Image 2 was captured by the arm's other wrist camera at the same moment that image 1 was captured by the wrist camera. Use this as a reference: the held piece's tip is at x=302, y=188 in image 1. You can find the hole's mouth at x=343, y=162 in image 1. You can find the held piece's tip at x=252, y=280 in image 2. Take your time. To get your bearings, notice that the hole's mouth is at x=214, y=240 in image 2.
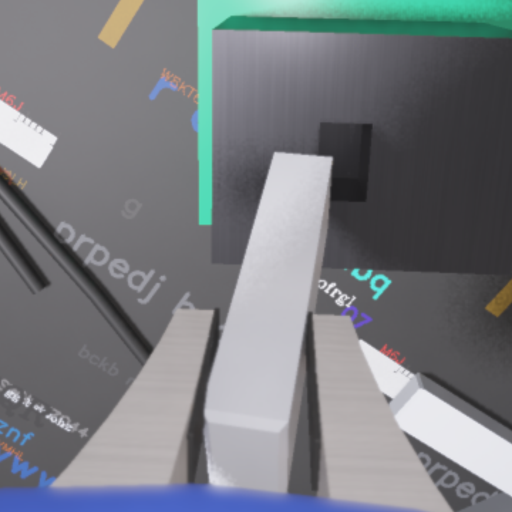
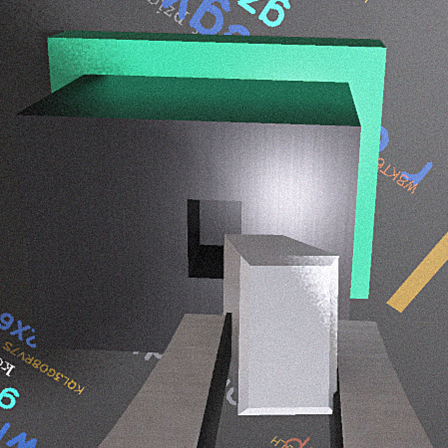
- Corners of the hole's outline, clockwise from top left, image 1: x=320, y=122, x=372, y=123, x=366, y=202, x=315, y=200
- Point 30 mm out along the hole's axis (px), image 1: x=357, y=210
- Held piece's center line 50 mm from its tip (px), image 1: x=253, y=418
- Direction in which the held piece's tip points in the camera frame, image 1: [0.18, -0.62, 0.77]
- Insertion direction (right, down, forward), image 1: [0.04, -0.33, 0.94]
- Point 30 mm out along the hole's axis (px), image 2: x=192, y=309
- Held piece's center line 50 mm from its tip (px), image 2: x=283, y=326
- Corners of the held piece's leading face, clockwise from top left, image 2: x=229, y=239, x=276, y=240, x=275, y=321, x=228, y=321
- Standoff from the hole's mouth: 18.6 mm
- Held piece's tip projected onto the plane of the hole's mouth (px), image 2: x=259, y=241
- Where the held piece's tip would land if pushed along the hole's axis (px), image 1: x=300, y=162

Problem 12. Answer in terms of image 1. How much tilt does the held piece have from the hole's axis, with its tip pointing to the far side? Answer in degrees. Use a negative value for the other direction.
-18

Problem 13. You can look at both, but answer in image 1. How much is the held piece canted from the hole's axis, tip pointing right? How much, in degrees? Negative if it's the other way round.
+12

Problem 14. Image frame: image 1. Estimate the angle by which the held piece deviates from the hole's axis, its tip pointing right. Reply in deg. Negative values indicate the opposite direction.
+12

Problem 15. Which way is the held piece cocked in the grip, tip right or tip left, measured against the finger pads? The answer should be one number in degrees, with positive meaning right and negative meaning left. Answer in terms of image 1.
+7

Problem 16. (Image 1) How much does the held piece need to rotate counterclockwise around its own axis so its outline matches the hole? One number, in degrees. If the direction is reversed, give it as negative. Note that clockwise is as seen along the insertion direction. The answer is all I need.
0

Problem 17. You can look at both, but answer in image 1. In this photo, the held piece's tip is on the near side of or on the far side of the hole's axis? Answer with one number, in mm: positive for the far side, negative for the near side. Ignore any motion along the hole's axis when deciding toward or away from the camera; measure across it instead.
-1.9

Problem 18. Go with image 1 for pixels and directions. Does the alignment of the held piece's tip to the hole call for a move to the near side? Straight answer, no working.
No

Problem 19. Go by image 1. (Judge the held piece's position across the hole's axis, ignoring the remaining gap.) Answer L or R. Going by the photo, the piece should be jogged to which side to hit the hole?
R

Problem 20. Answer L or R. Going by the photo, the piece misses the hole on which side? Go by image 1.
L
